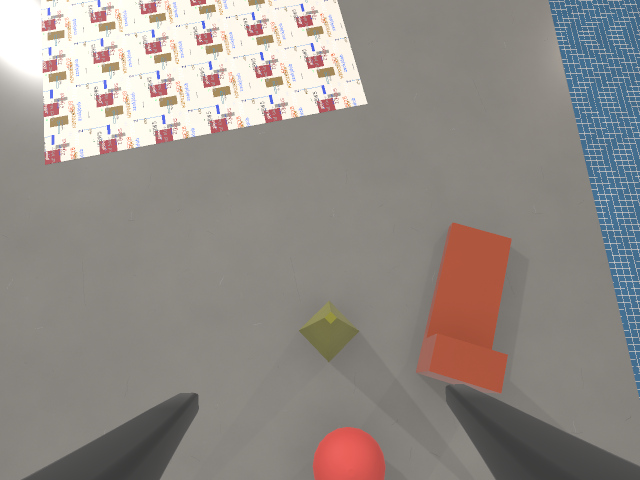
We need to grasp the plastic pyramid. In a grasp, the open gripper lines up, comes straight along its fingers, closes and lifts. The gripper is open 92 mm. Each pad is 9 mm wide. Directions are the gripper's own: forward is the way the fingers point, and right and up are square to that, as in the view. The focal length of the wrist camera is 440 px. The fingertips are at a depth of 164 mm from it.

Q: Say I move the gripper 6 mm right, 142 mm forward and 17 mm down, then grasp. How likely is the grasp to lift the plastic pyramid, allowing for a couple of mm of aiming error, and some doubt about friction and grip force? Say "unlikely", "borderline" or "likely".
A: unlikely

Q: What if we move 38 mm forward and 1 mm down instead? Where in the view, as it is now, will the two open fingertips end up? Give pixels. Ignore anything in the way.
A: (220, 370) and (421, 363)

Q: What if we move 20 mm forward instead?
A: (211, 382) and (431, 375)
